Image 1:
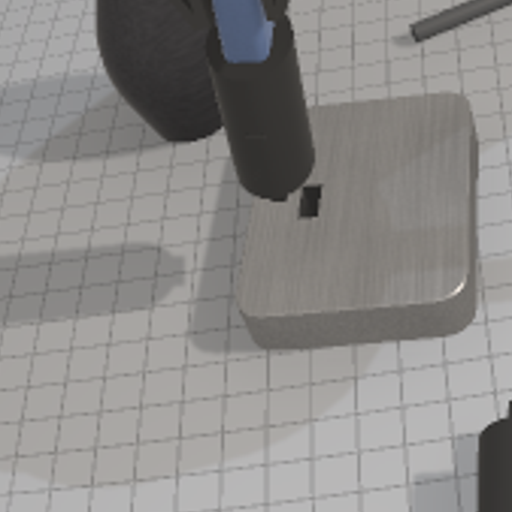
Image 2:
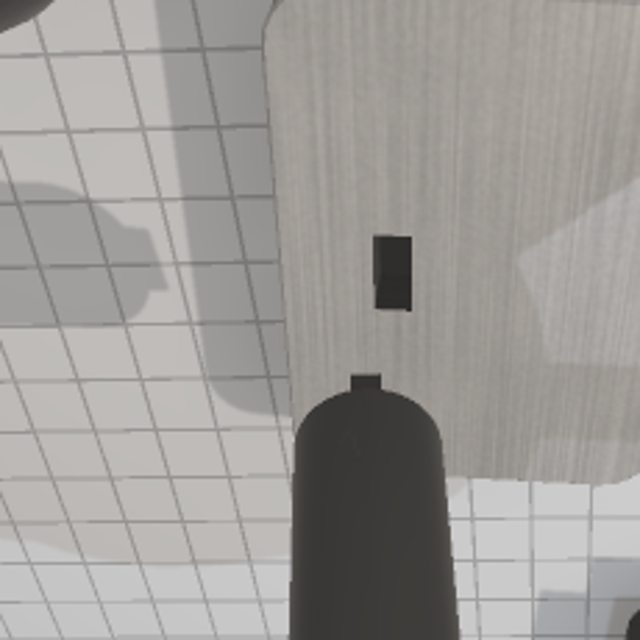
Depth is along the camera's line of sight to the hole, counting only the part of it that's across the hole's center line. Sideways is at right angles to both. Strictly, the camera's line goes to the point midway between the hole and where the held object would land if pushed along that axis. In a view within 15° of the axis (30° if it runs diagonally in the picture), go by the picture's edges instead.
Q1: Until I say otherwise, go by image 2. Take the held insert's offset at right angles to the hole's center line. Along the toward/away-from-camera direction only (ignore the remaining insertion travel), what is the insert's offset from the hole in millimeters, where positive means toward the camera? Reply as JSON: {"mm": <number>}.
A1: {"mm": -8.3}

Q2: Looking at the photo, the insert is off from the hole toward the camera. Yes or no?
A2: No

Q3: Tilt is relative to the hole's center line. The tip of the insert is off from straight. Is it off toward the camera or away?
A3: toward

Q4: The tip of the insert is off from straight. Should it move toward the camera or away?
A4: away

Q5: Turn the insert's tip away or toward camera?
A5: away

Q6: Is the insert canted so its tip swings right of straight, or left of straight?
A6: Left
